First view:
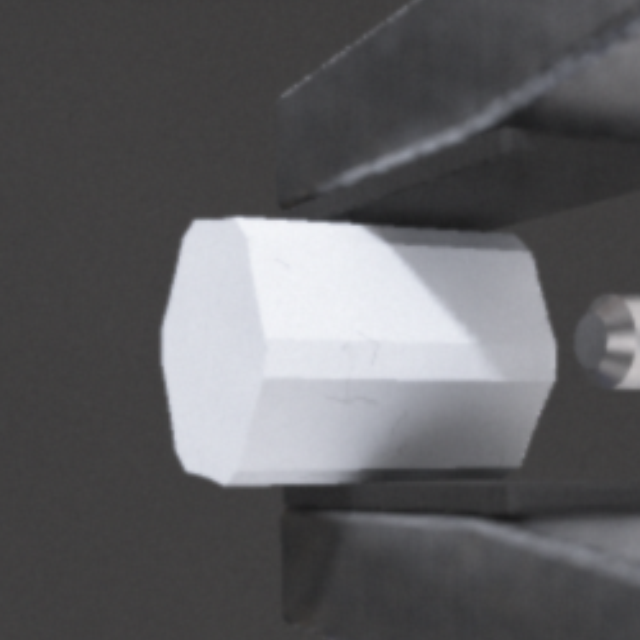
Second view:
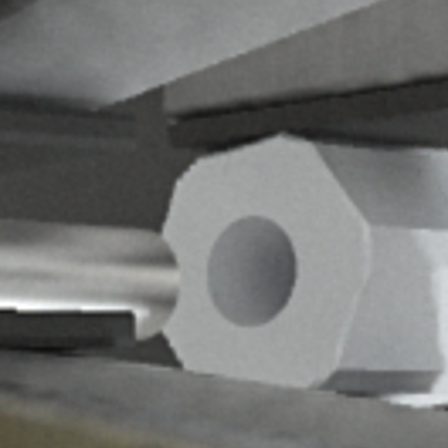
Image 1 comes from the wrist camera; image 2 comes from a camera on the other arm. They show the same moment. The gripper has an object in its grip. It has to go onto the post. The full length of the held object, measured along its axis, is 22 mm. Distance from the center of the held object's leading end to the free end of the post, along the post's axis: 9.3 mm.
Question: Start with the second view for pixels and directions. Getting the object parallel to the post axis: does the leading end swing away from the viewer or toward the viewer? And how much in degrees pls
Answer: 0 degrees
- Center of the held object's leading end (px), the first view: [485, 355]
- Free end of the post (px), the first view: [590, 341]
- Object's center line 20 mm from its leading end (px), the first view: [230, 349]
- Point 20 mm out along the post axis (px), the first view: [353, 334]
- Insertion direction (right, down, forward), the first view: [0.91, 0.00, 0.41]
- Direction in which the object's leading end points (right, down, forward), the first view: [0.91, 0.00, 0.41]
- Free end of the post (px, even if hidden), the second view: [152, 285]
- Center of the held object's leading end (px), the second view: [250, 271]
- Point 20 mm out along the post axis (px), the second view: [353, 295]
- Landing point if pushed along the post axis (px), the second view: [153, 266]
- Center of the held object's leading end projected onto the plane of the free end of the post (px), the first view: [591, 357]
